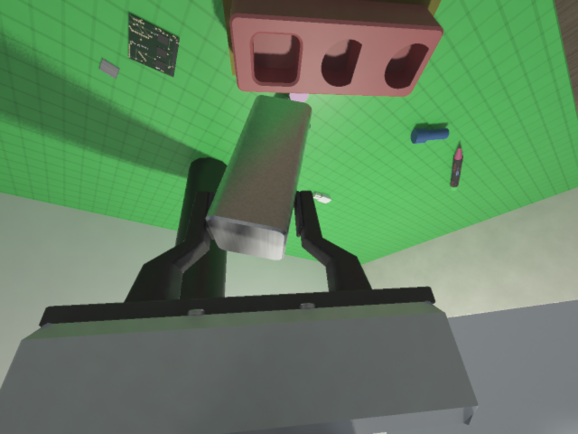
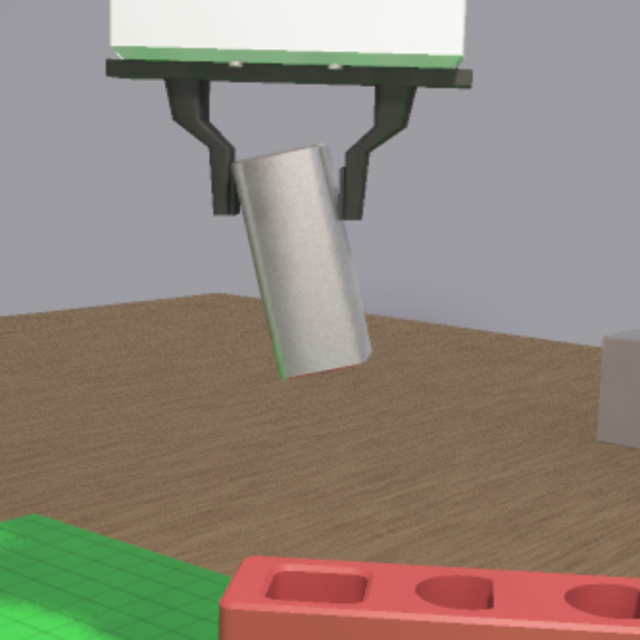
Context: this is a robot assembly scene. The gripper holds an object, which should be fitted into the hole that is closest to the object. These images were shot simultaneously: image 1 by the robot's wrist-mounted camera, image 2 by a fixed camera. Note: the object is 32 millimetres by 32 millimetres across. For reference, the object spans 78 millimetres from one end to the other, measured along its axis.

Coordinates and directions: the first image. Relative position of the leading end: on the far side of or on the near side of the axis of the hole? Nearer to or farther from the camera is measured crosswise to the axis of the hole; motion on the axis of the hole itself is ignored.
Near side

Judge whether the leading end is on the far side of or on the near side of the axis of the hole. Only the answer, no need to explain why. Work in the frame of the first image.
Near side

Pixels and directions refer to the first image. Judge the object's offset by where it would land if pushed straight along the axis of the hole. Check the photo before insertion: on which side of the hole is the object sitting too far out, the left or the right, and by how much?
The right, 1.2 mm

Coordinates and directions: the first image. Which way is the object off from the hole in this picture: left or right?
right

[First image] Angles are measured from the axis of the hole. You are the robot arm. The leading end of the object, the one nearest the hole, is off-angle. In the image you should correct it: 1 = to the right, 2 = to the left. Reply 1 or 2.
2

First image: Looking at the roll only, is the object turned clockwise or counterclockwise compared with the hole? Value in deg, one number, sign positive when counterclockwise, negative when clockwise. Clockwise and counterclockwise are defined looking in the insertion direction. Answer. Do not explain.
0

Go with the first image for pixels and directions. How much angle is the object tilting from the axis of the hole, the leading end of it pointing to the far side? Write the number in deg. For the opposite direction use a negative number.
2

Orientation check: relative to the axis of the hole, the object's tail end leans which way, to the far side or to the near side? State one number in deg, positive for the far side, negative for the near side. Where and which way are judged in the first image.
-2
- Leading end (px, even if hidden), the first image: (282, 123)
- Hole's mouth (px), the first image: (276, 61)
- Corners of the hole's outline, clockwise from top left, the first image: (251, 34), (301, 37), (296, 84), (254, 83)
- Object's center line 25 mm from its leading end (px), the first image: (273, 153)
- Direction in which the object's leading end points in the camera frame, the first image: [0.17, -0.84, 0.51]
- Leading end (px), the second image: (326, 366)
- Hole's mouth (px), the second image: (317, 583)
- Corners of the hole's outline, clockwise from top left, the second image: (276, 564), (369, 570), (361, 603), (262, 597)
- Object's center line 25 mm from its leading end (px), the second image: (312, 299)
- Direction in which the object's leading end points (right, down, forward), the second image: [0.20, 0.97, 0.14]
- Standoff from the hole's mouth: 79.9 mm
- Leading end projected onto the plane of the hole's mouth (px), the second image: (321, 576)
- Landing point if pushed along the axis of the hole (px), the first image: (277, 51)

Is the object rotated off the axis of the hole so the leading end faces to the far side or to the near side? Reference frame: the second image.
Near side
